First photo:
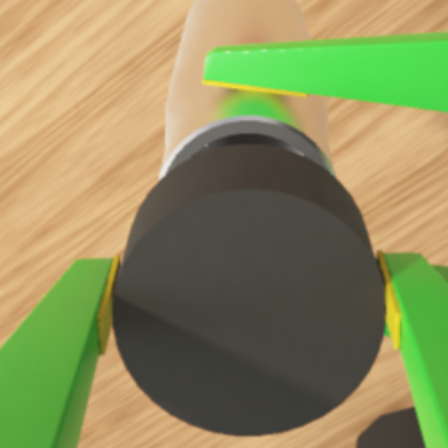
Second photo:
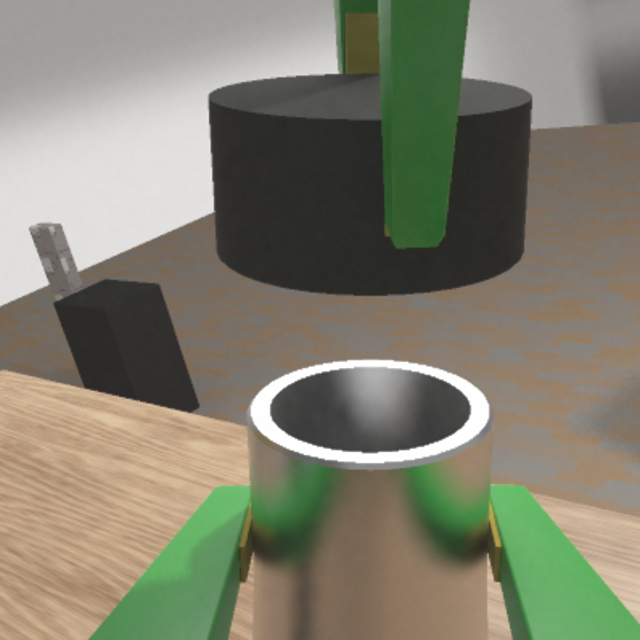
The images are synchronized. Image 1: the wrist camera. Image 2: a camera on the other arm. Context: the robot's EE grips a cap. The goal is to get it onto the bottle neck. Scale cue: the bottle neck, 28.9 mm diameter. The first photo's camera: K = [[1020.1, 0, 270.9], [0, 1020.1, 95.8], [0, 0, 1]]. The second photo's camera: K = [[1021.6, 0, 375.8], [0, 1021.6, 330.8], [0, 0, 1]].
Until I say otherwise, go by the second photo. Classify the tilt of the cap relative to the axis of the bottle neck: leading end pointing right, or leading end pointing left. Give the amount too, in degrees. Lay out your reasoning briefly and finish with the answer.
Leading end at x=370, y=247
10 mm back along its center line: x=370, y=157
If it were straight, that would be at x=370, y=157
The difference has a component of 0.0 px left
At about 9.36 px/mm, that's 0.0 / 9.36 = 0.0 mm
Its back end leans asin(0.0 / 10) = 0° that way
Answer: 0°
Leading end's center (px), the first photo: x=248, y=258
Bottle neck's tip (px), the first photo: x=248, y=205
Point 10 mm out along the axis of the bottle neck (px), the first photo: x=248, y=231
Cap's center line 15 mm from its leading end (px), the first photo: x=249, y=311
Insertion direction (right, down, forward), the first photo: [-0.03, -0.28, 0.96]
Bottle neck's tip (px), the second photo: x=370, y=405
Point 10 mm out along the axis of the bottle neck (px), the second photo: x=370, y=325
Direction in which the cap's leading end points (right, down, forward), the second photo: [0.00, 0.93, 0.36]
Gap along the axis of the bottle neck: 19.3 mm
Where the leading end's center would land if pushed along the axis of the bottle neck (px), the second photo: x=370, y=405
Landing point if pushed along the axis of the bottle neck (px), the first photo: x=248, y=205
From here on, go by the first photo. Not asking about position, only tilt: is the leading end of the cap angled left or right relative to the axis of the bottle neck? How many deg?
0°
